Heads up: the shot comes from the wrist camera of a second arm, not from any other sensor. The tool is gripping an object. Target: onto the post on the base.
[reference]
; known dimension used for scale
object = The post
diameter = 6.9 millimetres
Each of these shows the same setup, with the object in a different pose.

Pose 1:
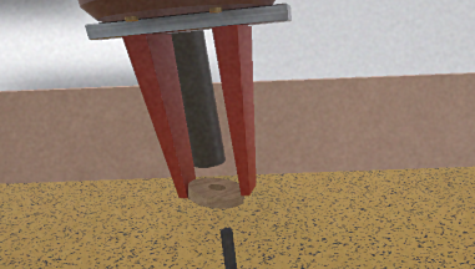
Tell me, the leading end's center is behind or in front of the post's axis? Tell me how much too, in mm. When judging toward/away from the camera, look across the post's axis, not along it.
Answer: In front, 8 mm

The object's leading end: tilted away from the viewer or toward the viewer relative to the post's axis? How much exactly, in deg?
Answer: Away, 3°
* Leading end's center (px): [216, 198]
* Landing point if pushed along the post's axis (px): [221, 235]

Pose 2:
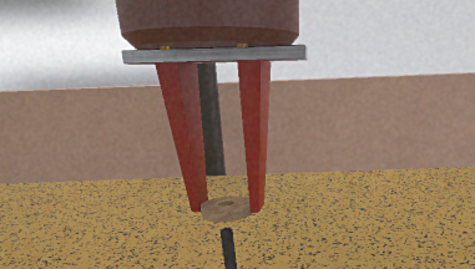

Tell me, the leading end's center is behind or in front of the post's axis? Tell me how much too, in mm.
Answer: Behind, 2 mm

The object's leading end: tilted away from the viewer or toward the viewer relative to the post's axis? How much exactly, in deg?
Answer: Toward, 3°
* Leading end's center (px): [227, 213]
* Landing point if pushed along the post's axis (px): [229, 227]

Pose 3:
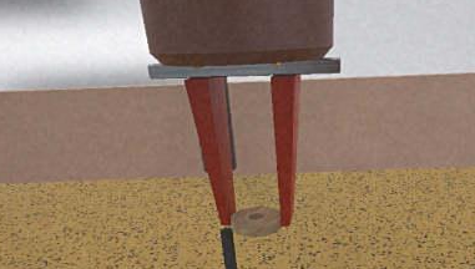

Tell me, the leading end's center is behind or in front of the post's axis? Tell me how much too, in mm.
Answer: In front, 6 mm

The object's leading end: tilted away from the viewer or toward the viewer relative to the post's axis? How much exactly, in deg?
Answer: Away, 1°
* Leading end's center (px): [257, 226]
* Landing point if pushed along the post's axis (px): [257, 230]

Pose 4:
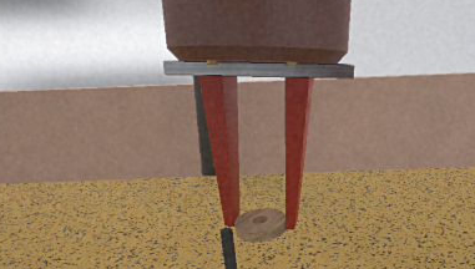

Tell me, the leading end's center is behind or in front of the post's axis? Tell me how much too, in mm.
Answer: In front, 8 mm

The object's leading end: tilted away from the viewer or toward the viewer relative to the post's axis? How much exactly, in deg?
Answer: Away, 4°
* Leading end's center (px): [261, 229]
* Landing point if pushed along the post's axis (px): [262, 232]

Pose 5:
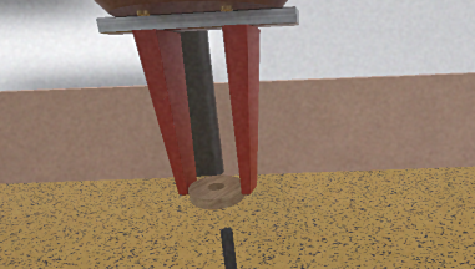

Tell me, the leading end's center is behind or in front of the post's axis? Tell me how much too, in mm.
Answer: In front, 7 mm

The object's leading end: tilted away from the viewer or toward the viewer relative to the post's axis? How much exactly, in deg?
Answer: Away, 7°
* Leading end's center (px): [217, 196]
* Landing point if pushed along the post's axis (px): [222, 234]

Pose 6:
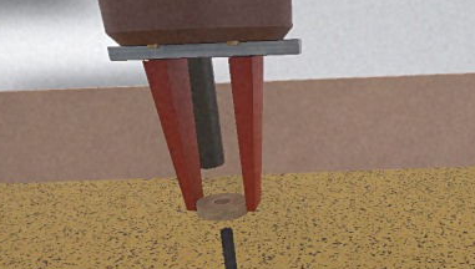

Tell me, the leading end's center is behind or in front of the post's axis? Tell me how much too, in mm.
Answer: 0 mm

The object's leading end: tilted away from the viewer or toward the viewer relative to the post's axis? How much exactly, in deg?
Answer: 0°
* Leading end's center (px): [223, 211]
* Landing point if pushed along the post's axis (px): [226, 229]

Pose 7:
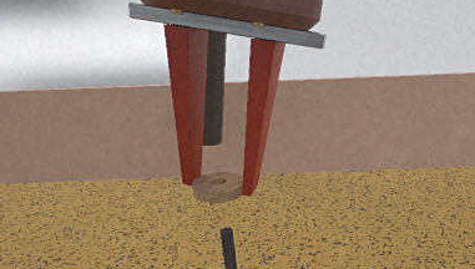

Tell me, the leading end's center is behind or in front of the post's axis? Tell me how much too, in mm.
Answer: Behind, 4 mm

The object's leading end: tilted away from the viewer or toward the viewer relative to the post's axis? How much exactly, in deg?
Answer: Away, 5°
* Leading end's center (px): [219, 191]
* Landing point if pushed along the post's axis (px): [224, 227]

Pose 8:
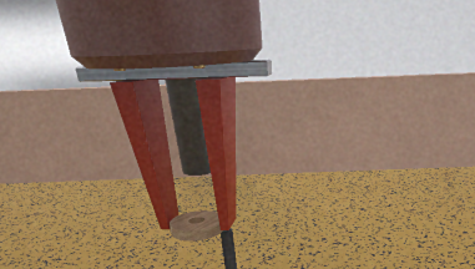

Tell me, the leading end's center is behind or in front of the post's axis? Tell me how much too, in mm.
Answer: In front, 3 mm

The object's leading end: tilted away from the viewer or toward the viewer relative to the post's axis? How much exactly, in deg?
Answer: 0°
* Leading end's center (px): [198, 230]
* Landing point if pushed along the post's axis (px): [199, 235]
